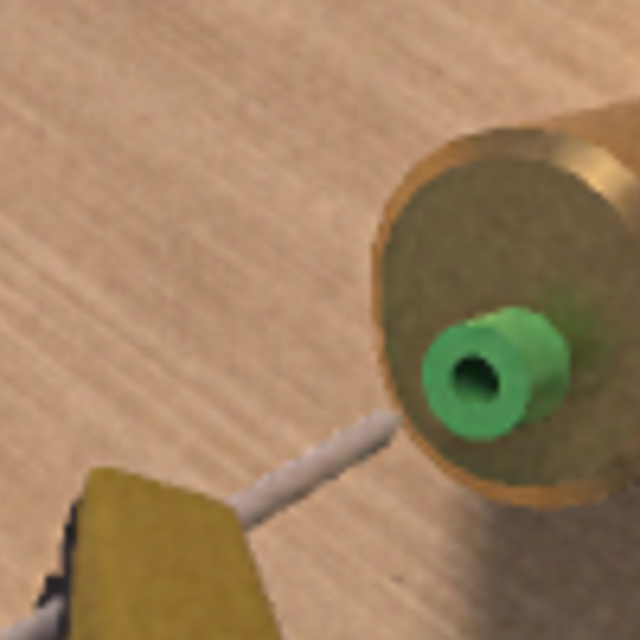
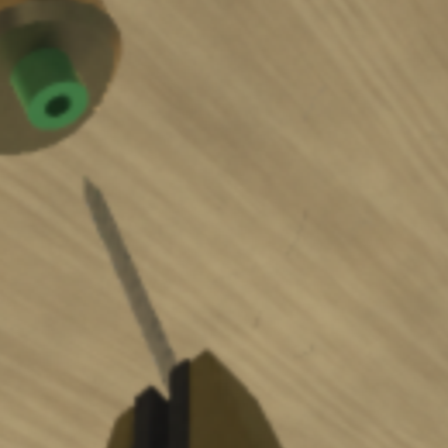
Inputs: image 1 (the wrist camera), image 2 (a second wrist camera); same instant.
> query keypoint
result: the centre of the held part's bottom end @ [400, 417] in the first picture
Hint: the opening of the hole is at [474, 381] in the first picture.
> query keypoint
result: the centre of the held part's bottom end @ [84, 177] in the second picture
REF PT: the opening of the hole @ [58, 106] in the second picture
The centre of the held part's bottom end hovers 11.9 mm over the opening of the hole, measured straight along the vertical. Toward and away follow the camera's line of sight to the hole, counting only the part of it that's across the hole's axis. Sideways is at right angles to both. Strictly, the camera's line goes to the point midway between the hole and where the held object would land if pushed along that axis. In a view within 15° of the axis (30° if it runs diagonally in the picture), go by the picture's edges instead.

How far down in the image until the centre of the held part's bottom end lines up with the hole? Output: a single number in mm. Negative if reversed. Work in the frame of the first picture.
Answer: -0.5

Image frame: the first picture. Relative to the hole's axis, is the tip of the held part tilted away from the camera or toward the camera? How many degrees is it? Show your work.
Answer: If it were straight, the held part would be seen about 32° from end-on
It's seen about 28° from end-on
Its rear end leans 32 - 28 = 4° toward the camera, so its tip points away from the camera
Answer: Away, 4°
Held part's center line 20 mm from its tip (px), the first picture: [250, 507]
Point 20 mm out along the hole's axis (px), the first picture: [310, 442]
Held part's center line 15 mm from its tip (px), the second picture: [126, 272]
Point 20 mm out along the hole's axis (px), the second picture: [122, 230]
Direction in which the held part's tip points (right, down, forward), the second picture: [-0.33, -0.67, 0.66]
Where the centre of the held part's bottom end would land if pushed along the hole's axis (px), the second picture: [48, 105]
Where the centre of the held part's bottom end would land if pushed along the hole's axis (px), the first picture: [493, 382]

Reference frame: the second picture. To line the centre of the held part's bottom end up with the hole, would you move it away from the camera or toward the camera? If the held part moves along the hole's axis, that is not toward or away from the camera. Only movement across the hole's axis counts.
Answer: Away

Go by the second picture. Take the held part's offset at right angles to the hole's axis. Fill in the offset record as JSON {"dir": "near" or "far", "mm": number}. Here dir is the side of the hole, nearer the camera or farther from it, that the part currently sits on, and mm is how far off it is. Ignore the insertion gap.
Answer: {"dir": "near", "mm": 0.9}
